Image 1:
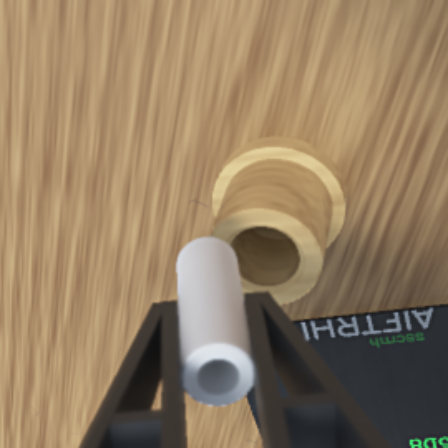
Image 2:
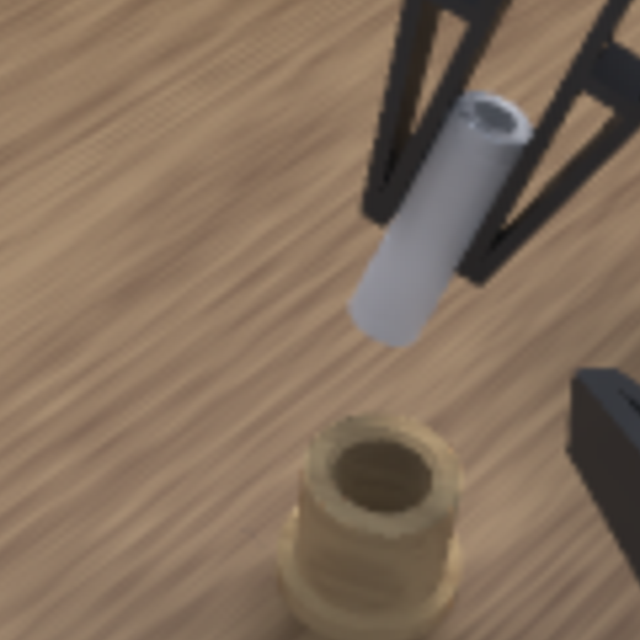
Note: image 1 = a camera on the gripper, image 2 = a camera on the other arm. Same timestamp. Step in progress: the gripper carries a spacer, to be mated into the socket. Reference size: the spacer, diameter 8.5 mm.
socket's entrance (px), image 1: (263, 260)
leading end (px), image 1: (207, 265)
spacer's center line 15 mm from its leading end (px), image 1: (212, 316)
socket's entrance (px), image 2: (383, 470)
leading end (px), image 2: (384, 318)
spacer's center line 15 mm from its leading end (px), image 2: (439, 220)
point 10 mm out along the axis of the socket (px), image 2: (393, 408)
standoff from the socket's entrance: 13.8 mm
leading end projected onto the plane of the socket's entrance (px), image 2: (372, 404)
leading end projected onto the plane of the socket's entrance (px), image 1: (225, 211)

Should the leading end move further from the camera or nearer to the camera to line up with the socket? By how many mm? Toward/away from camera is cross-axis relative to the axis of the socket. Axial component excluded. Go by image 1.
6.6 mm further

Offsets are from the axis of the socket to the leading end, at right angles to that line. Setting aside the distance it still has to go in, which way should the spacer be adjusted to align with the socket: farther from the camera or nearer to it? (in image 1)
Farther

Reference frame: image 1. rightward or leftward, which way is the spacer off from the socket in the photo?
leftward

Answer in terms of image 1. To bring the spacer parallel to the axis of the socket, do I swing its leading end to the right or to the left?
right

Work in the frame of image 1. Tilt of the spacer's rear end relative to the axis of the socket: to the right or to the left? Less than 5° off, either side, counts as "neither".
right

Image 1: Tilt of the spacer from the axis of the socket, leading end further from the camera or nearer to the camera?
further

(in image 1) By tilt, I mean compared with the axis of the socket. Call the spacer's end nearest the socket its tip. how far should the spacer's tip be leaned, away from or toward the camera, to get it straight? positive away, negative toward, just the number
-13.7°

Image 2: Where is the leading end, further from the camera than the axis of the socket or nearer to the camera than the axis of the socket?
further

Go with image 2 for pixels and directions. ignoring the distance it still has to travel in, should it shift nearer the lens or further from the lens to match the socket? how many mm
nearer the lens, 9.9 mm
